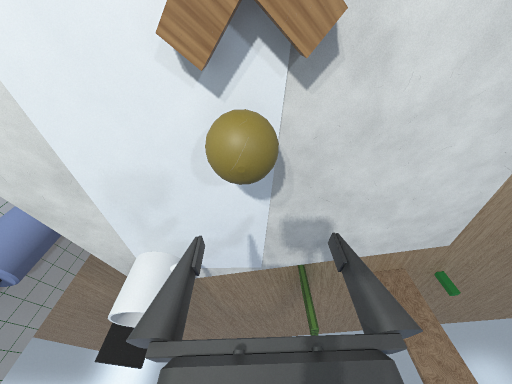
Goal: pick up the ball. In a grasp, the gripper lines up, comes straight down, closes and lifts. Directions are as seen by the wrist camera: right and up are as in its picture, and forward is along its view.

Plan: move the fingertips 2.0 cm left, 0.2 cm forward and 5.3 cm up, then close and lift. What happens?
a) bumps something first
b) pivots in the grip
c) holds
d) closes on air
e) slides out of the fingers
e

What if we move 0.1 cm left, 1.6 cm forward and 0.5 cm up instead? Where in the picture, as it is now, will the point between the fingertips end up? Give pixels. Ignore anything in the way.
(264, 228)

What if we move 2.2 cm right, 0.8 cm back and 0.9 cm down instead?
(300, 254)

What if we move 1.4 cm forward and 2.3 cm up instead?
(266, 204)

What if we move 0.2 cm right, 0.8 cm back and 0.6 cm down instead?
(270, 251)
